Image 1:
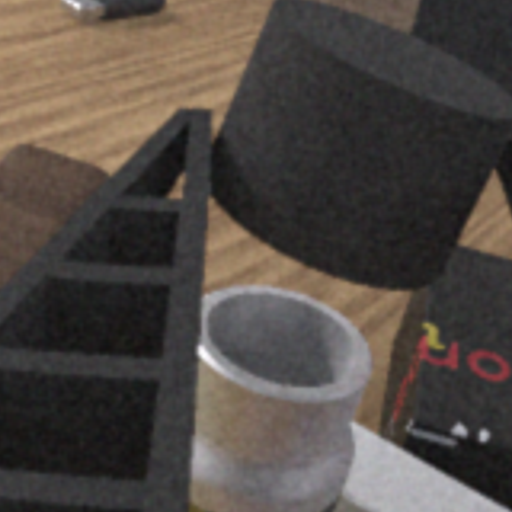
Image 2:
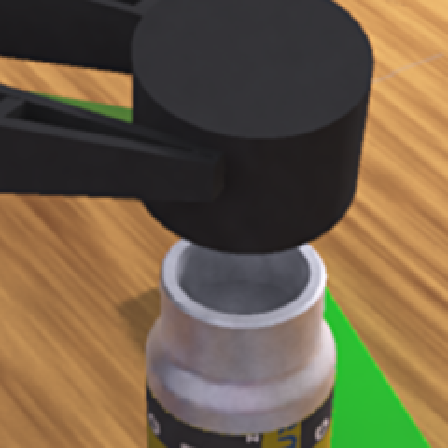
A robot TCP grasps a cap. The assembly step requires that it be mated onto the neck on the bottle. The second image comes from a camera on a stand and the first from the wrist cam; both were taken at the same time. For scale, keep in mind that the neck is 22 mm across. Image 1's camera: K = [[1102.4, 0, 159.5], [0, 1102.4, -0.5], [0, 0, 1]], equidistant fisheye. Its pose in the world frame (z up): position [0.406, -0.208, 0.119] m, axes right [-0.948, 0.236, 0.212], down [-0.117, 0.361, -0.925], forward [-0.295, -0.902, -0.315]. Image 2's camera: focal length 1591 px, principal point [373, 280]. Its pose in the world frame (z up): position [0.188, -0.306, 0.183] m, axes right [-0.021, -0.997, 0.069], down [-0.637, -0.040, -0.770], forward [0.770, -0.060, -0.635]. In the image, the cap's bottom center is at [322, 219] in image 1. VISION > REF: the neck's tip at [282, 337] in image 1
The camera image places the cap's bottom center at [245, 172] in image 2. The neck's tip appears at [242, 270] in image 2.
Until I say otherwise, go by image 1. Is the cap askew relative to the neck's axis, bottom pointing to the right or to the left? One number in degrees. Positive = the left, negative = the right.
+7.2

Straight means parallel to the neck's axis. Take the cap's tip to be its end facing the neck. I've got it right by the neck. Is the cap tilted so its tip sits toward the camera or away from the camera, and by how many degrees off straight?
Tip toward the camera, 6.8°

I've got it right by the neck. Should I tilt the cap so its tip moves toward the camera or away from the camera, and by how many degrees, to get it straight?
Tip away from the camera, 6.8°
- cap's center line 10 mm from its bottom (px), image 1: [360, 139]
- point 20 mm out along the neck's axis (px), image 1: [331, 189]
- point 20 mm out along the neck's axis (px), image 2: [245, 147]
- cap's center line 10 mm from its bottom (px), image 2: [249, 114]
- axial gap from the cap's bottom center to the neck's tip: 16.2 mm
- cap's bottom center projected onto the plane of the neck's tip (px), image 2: [243, 271]
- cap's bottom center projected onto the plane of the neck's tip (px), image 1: [283, 337]

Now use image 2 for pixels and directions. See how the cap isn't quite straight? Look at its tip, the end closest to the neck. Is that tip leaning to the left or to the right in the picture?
Left

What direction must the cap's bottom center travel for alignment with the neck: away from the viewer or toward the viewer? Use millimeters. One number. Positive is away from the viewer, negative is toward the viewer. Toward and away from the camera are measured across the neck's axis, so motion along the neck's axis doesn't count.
+0.1
